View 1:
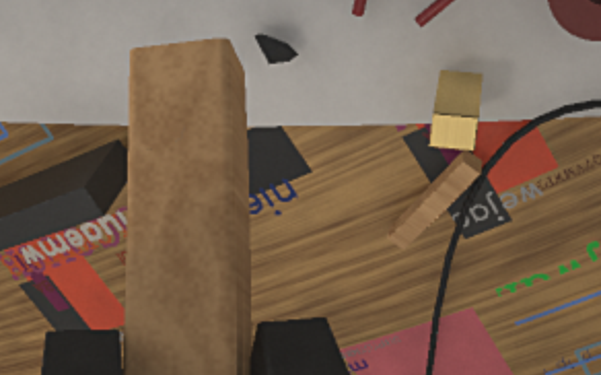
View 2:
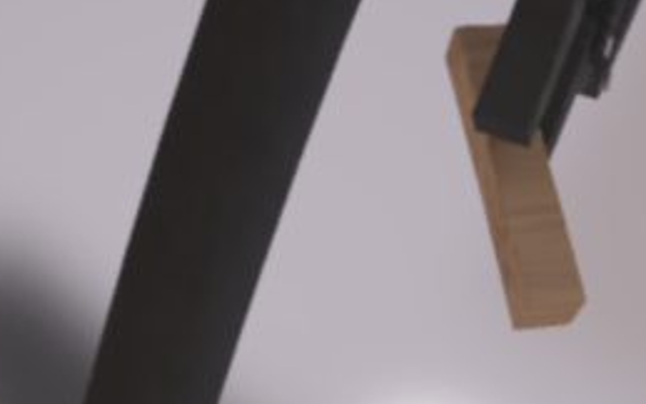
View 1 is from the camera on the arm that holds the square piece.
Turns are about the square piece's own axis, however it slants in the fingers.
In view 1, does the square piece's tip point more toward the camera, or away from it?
Away
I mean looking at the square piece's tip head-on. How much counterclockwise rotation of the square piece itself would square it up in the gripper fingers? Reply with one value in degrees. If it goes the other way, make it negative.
20
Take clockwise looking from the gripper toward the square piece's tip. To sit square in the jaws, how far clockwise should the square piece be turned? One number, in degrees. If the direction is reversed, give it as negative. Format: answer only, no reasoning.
20
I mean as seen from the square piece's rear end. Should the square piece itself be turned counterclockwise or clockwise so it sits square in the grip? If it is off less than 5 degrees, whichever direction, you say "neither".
Clockwise
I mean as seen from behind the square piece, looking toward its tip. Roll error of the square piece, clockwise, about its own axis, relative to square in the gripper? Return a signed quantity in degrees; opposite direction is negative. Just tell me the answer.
-20
